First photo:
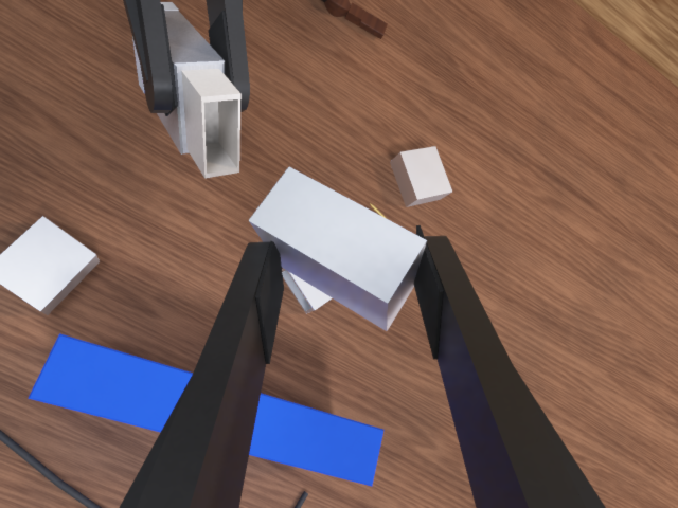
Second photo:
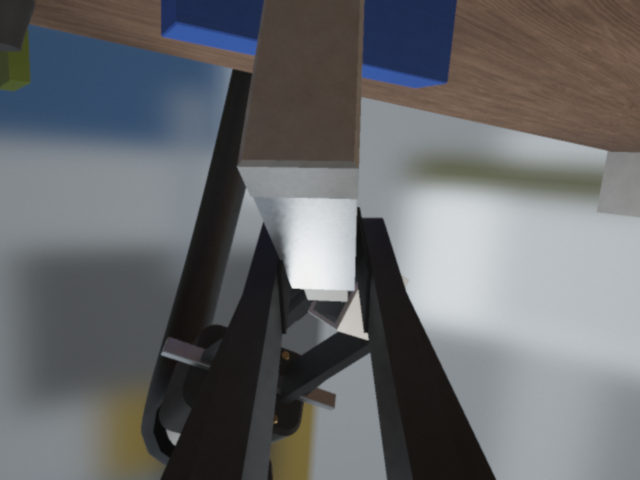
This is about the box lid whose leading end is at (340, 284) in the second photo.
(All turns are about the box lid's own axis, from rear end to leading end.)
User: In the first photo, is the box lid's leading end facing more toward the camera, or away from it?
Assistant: Away
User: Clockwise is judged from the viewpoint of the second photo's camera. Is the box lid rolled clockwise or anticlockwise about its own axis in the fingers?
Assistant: Clockwise
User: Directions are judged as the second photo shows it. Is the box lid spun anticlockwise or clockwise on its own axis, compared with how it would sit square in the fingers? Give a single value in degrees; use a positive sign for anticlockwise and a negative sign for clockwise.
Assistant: -6
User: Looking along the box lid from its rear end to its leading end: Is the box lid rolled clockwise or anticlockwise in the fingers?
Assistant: Anticlockwise
